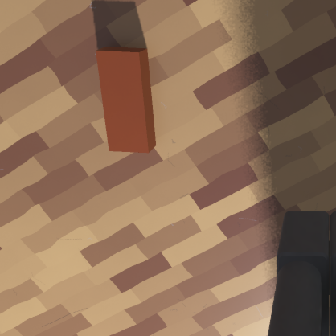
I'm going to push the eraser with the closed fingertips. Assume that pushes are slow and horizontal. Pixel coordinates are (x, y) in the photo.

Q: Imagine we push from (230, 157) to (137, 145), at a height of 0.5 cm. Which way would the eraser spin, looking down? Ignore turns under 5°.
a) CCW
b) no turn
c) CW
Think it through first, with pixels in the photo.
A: In the photo, it goes mostly left.
The center of mass is at (127, 100).
The push's line passes below the center of mass.
Pushing left, below the center of mass, turns it clockwise.
Answer: c
